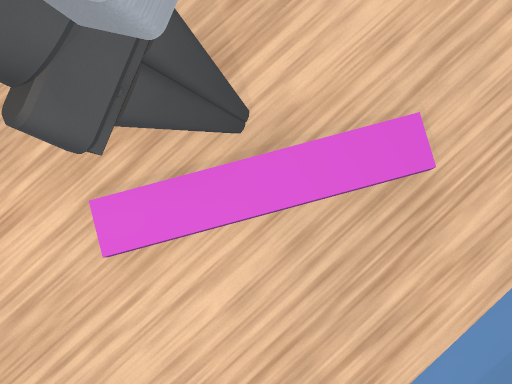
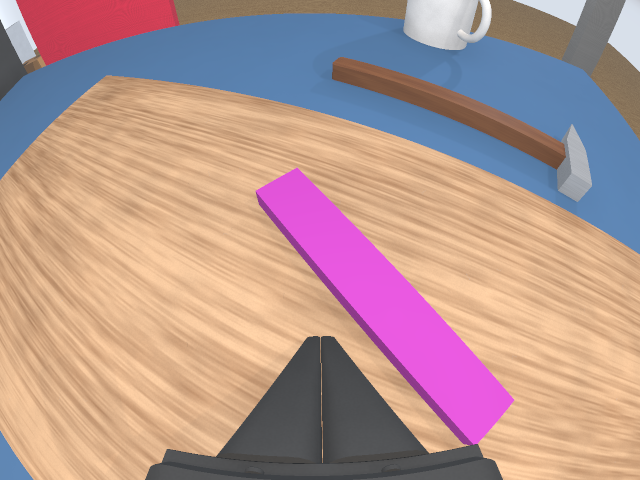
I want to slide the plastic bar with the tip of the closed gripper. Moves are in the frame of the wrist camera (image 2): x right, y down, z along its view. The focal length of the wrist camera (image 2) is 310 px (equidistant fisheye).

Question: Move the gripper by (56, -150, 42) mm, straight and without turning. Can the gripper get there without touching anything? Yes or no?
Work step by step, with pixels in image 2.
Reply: Path of the gripper's tip: (320, 339) to (407, 74)
Height above the table: 5 mm to 44 mm
After 18 mm, a finger hits the plastic bar at (347, 300).
Answer: No
